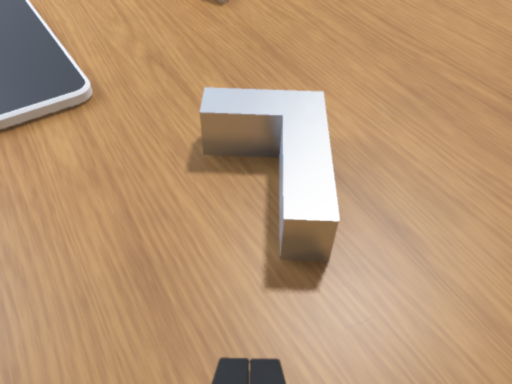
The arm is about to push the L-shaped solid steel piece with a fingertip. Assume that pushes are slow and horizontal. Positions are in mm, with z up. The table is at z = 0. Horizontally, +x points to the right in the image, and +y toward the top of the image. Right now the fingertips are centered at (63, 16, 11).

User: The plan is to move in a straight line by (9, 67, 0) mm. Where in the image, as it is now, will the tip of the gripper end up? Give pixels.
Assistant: (272, 212)

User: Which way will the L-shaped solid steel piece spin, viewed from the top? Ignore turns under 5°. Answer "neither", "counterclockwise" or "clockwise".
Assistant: neither

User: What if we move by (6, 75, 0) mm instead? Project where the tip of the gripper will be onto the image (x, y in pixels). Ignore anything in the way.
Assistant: (265, 196)

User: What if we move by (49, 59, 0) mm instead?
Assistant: (375, 229)
